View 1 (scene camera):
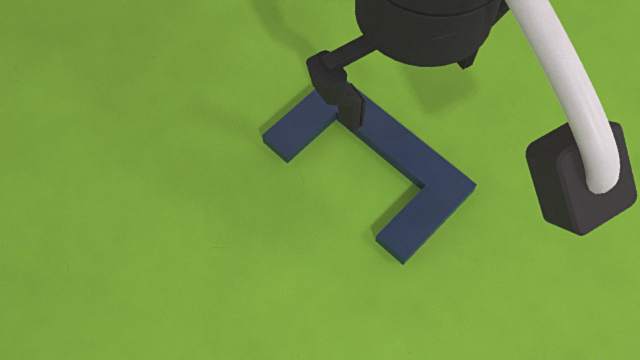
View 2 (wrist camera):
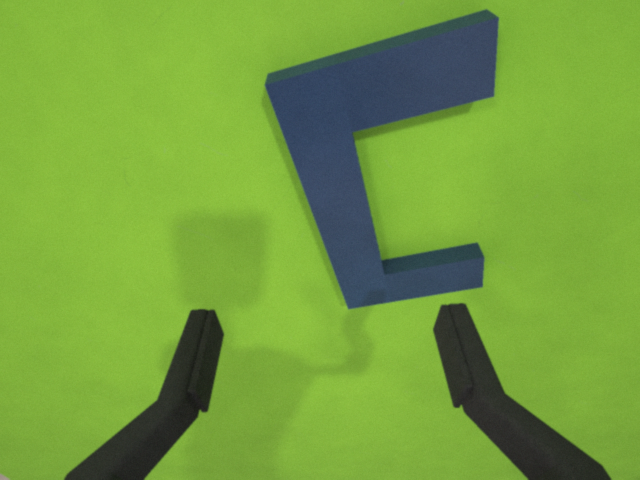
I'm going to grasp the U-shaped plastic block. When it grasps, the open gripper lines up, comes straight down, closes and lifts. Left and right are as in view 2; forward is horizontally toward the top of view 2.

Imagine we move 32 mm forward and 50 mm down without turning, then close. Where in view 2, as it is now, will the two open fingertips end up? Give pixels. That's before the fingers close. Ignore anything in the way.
(229, 162) and (423, 156)

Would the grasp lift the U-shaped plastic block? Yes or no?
Yes

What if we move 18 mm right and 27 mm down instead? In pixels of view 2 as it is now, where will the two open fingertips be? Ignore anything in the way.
(278, 264) and (465, 259)

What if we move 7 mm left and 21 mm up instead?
(184, 381) and (430, 376)

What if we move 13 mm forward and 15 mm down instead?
(221, 264) and (434, 259)

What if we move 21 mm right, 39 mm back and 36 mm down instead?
(292, 303) and (443, 299)
